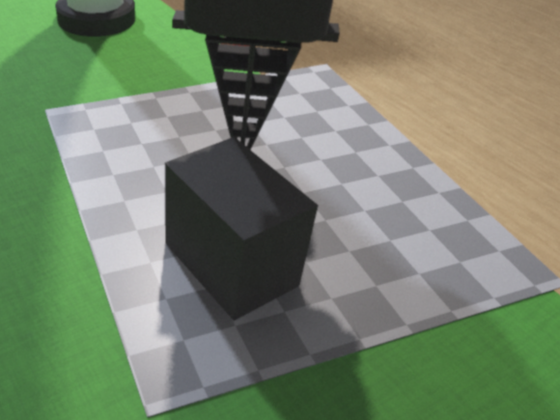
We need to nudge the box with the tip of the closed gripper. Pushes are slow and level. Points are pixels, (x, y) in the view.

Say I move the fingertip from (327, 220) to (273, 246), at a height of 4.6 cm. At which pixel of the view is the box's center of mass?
(234, 226)

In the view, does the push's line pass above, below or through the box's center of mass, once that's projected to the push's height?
Below it

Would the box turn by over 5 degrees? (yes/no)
yes
